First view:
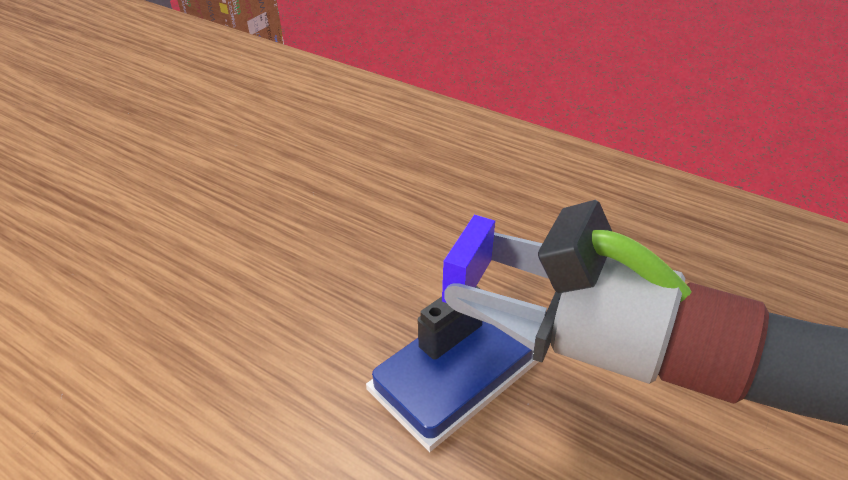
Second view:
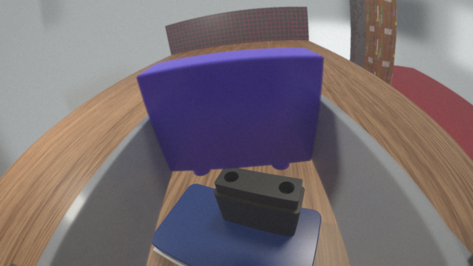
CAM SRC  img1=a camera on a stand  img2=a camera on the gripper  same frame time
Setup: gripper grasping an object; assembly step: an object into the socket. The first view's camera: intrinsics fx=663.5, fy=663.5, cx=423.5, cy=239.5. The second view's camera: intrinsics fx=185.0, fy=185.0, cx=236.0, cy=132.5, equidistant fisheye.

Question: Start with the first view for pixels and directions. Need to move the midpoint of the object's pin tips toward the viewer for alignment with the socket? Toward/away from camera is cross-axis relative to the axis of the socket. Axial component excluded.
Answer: No

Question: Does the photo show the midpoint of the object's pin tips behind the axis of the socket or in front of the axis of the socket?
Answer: In front
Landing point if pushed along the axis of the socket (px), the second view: (246, 203)
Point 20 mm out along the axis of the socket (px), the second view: (255, 152)
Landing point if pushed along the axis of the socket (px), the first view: (465, 312)
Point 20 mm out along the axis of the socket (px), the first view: (451, 279)

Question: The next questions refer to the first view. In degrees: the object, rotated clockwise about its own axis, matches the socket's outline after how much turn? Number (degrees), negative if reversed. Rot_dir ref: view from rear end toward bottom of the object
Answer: 23

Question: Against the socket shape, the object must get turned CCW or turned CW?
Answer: CW
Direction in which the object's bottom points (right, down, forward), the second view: [0.10, 0.83, 0.55]
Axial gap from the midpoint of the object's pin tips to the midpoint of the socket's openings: 23.7 mm

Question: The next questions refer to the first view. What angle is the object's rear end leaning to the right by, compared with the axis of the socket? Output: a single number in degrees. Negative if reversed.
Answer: 1
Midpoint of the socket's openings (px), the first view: (451, 300)
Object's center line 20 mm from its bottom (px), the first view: (468, 265)
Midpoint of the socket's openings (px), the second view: (257, 182)
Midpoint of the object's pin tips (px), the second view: (240, 168)
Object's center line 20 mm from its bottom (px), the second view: (235, 122)
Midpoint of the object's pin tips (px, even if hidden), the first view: (466, 288)

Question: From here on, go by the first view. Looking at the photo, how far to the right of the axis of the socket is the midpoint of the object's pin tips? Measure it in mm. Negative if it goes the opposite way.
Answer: 9.8

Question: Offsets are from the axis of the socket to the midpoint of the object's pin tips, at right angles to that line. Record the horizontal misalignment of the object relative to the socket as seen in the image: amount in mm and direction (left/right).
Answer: 9.8 mm right
